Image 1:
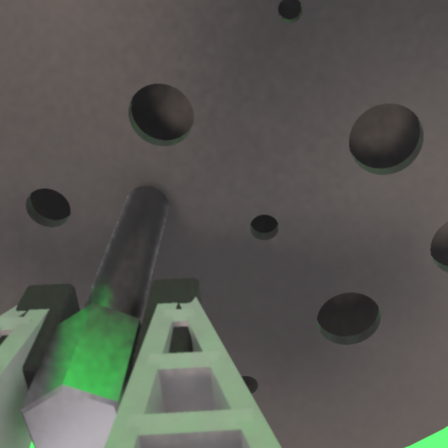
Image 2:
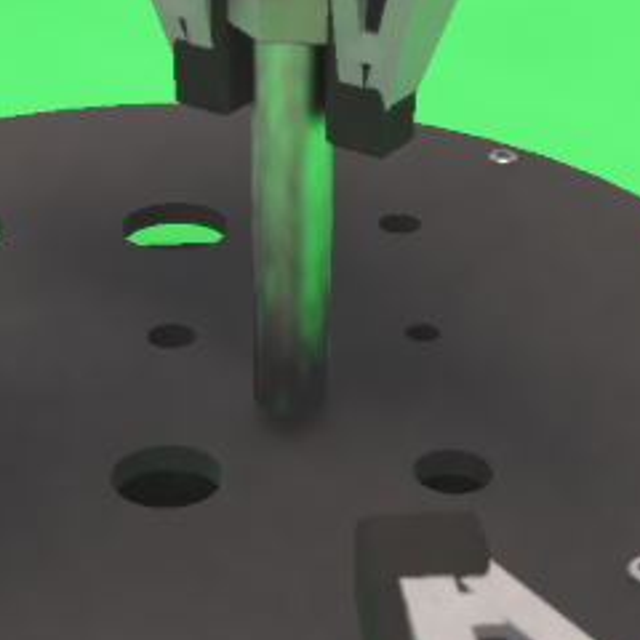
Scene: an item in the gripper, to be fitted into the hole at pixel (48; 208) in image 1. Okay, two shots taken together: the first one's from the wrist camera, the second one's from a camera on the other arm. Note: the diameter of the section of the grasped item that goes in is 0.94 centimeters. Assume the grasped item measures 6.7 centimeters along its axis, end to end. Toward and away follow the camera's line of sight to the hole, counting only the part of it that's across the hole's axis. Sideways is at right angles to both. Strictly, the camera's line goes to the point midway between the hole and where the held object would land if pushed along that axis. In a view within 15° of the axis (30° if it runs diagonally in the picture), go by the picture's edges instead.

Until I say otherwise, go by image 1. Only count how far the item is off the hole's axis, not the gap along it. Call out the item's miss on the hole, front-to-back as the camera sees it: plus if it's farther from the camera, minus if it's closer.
-13.1 mm

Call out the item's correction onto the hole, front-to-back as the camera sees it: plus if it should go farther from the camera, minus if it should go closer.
+13.1 mm

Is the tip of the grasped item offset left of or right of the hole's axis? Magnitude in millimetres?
Right, 18.8 mm

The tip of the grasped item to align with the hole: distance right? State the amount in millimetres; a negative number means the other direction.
-18.8
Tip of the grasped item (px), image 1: (147,205)
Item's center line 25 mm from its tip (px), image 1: (128,263)
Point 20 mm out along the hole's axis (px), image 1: (20,252)
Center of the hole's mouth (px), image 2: (452,471)
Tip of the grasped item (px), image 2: (290,395)
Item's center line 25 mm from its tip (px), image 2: (292,214)
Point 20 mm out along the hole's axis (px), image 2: (462,327)
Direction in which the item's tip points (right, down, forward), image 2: [-0.01, 0.83, 0.55]
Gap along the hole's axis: 3.6 mm
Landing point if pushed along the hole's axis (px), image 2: (290,420)
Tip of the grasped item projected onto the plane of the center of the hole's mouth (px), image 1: (149,198)

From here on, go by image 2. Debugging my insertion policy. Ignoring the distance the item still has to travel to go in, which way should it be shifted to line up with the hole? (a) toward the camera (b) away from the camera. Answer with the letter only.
a

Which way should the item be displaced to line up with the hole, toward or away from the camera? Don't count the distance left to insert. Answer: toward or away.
toward
